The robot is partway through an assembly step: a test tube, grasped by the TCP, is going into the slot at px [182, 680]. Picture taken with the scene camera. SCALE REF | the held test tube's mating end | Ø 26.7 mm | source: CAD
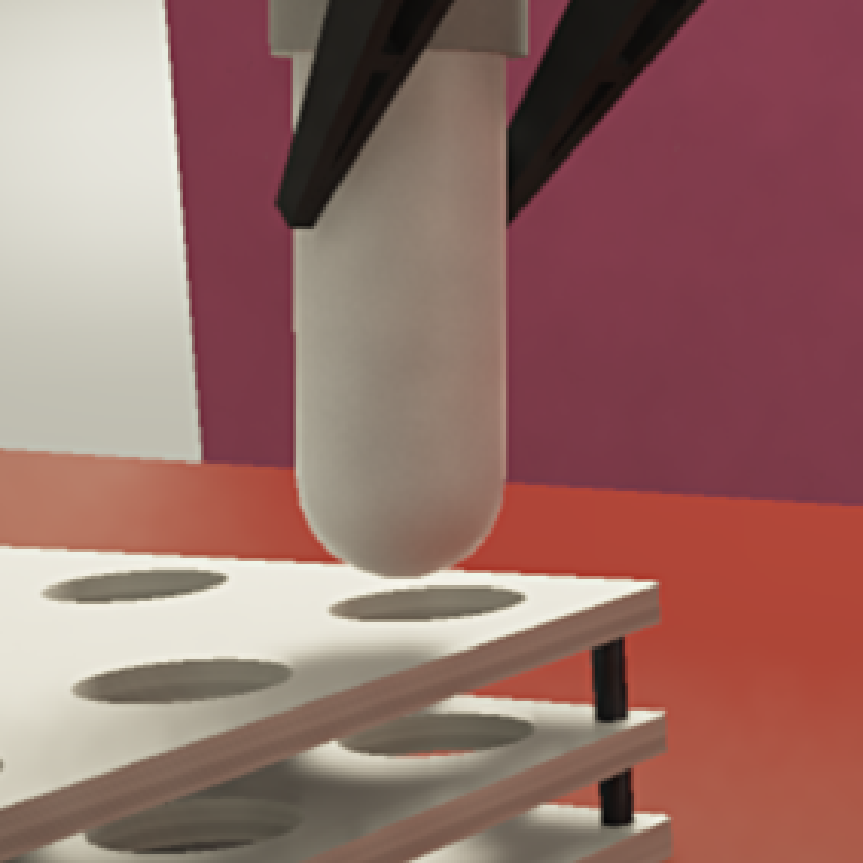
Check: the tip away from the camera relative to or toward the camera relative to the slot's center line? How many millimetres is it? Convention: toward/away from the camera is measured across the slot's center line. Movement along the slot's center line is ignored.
away, 10.3 mm

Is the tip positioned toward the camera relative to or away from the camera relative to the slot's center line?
away

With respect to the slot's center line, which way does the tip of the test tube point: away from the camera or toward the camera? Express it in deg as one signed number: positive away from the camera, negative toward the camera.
-3.4

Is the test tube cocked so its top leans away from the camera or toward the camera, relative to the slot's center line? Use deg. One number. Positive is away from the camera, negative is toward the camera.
+3.4

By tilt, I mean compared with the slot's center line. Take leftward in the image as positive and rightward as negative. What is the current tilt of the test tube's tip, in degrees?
3.9°

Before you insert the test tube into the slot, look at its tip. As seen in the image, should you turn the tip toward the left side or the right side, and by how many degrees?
The right side, 3.9 degrees

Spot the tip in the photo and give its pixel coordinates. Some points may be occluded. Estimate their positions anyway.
(401, 577)

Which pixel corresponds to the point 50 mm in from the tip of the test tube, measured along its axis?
(399, 182)

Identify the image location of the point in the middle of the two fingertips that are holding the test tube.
(393, 217)

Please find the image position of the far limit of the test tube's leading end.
(401, 575)

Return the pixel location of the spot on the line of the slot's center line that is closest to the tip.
(176, 608)

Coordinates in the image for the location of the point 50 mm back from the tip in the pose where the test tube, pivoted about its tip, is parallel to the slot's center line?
(373, 183)

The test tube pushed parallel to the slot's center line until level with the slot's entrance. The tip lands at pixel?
(406, 647)
